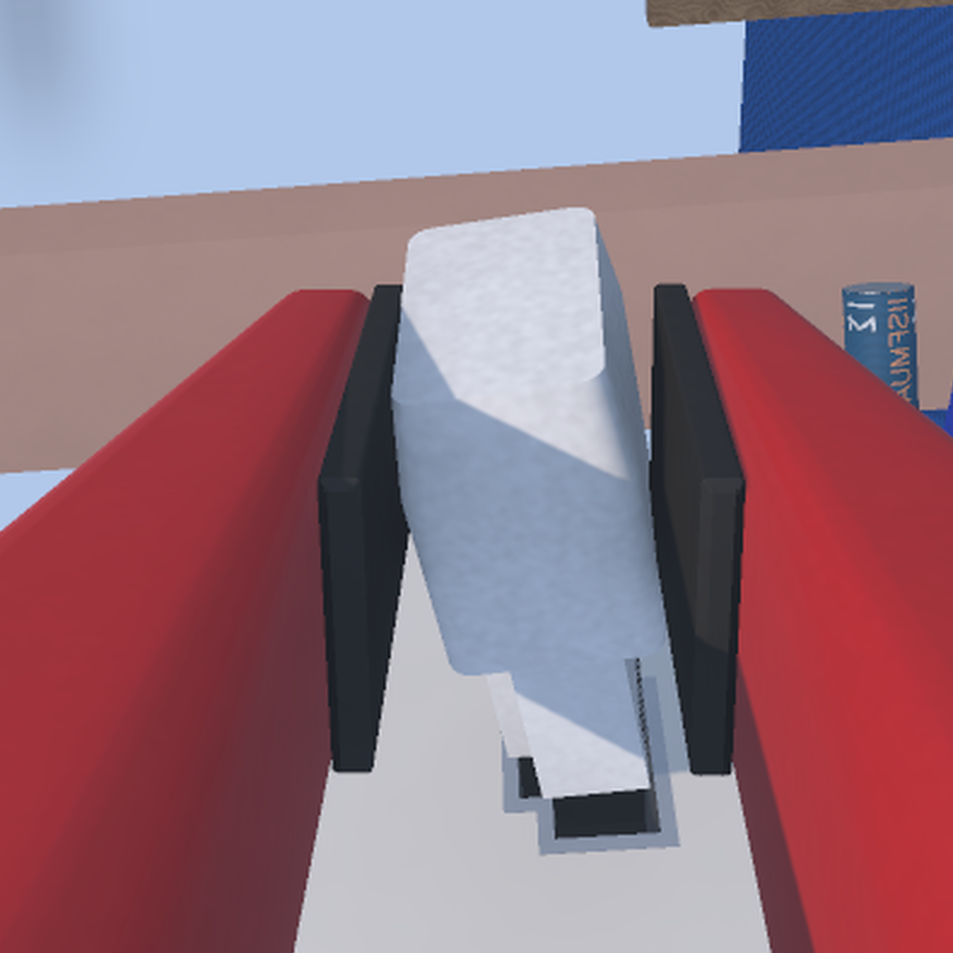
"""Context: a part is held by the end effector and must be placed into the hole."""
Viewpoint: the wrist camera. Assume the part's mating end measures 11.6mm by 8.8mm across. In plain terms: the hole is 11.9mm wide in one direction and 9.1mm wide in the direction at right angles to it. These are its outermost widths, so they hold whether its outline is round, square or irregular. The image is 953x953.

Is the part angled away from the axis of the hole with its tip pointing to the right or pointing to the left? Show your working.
Tip at (593, 720)
30 mm back along its center line: (511, 354)
If it were straight, that would be at (573, 347)
The difference has a component of 62.6 px to the left
At about 18.69 px/mm, that's 62.6 / 18.69 = 3.3 mm
Its rear end leans asin(3.3 / 30) = 6° that way, so its tip points to the right
Answer: Right
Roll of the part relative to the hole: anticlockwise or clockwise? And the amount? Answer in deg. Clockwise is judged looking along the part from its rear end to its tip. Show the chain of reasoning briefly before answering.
Across its tip, its midline runs from (526, 727) to (661, 712)
Matched to the hole, that would run from (526, 729) to (661, 710)
So it's rolled about 2° clockwise
Answer: Clockwise, 2°
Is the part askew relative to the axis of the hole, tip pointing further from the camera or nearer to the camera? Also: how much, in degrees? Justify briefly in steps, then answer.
If it were straight, the part would be seen about 40° from end-on
It's seen about 40° from end-on
Its rear end leans 40 - 40 = 0°
Answer: 0°
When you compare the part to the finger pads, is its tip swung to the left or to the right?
Right
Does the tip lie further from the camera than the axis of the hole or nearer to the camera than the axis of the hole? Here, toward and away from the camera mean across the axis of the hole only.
Nearer
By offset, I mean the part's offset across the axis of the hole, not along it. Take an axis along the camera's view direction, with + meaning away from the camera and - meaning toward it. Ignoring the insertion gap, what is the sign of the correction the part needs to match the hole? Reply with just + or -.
+
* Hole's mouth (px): (600, 761)
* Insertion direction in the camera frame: [0.08, 0.83, 0.56]
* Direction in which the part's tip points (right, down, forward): [0.19, 0.81, 0.55]
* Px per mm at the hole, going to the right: 14.7
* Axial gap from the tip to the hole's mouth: 6.9 mm
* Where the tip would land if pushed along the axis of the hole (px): (597, 788)
